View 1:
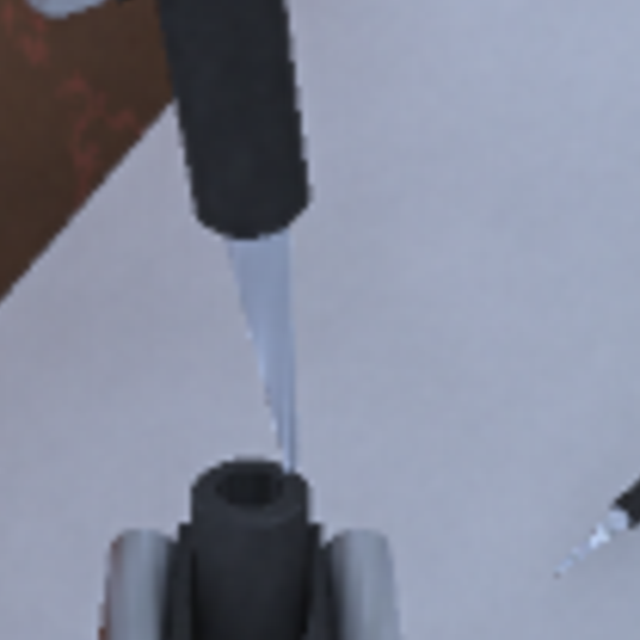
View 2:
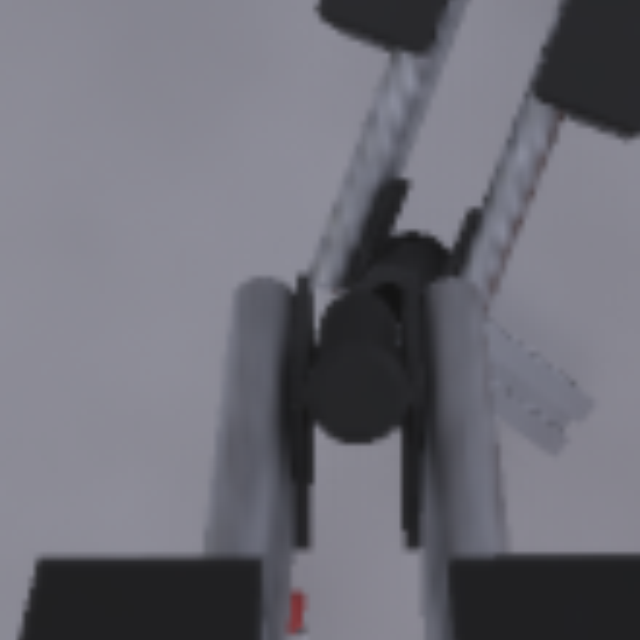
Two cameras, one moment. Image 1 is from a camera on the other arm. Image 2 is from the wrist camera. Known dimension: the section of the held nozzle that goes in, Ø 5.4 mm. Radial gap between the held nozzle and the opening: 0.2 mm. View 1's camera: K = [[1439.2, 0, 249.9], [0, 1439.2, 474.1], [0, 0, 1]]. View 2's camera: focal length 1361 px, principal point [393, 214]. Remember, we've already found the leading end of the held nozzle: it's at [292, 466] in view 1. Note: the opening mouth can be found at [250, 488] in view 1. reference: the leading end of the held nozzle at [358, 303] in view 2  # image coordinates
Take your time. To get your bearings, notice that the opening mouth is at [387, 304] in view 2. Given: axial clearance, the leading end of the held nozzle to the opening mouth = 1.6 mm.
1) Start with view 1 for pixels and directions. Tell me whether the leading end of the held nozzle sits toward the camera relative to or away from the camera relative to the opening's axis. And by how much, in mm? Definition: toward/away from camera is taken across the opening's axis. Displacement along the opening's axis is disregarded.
1.1 mm away
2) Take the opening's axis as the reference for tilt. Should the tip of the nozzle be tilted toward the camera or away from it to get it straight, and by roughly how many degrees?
Toward the camera, 7°
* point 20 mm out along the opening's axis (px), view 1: [250, 278]
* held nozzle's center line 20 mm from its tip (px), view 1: [262, 269]
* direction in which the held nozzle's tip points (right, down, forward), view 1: [0.14, 0.76, 0.64]
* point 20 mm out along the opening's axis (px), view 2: [363, 332]
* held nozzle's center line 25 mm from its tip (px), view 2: [357, 327]
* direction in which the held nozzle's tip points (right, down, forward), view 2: [-0.03, -0.05, 1.00]
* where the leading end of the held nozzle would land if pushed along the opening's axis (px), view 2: [360, 300]
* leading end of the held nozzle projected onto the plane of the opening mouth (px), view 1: [292, 482]
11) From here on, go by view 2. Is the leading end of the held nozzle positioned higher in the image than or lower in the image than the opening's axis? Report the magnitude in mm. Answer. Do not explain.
0.3 mm higher
